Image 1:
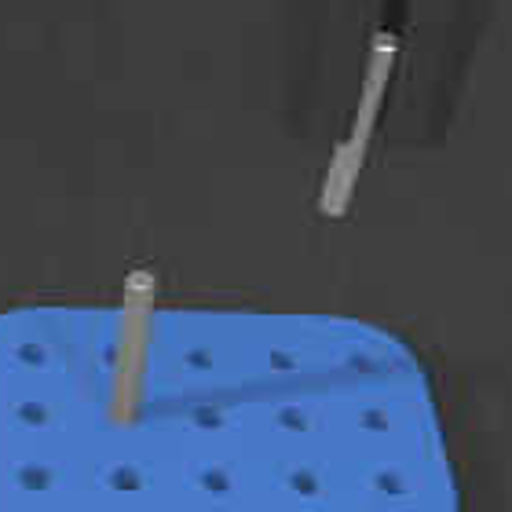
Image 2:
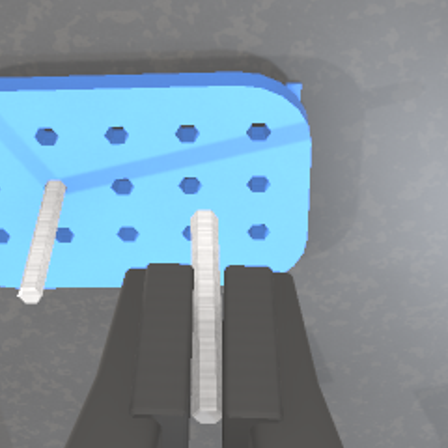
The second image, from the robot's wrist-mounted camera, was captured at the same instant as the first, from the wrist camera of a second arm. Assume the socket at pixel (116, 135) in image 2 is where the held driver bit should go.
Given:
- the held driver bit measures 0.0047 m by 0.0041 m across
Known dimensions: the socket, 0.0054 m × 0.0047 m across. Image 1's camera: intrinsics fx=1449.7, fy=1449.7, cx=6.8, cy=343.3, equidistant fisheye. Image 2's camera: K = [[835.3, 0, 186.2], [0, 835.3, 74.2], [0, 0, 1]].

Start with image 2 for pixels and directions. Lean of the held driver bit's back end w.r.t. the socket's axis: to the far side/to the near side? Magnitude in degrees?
far side, 7°
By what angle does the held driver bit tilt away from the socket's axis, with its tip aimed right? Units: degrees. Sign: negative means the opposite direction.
-2
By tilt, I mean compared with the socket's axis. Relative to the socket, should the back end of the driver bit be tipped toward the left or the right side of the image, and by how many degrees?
Toward the left side, 2 degrees
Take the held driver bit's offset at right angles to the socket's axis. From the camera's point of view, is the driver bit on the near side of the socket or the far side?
The near side.
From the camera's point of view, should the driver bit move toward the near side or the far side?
Toward the far side.
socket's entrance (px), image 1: (200, 357)
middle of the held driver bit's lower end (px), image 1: (332, 207)
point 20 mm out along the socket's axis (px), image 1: (216, 273)
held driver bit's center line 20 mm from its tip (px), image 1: (360, 120)
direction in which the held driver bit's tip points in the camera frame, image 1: [-0.06, 0.62, 0.78]
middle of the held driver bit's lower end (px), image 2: (204, 216)
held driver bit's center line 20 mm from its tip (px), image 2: (206, 315)
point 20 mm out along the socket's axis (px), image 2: (106, 199)
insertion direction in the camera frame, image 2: [0.03, -0.55, 0.84]
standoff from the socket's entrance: 30.9 mm
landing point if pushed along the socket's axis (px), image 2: (205, 112)
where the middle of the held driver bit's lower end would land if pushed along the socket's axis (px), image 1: (299, 339)
